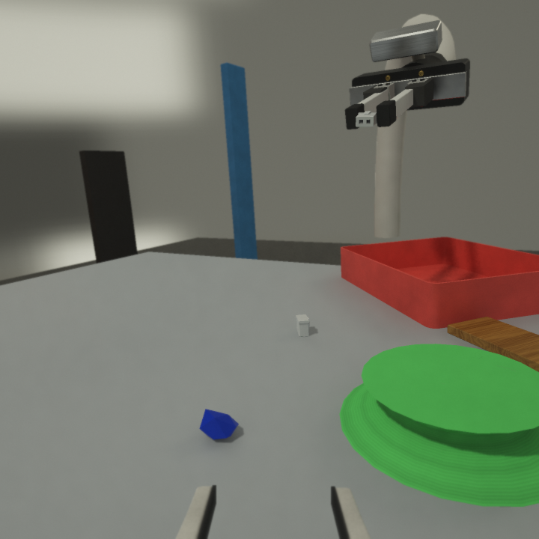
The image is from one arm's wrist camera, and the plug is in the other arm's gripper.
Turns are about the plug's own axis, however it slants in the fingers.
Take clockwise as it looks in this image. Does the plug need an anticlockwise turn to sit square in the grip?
yes
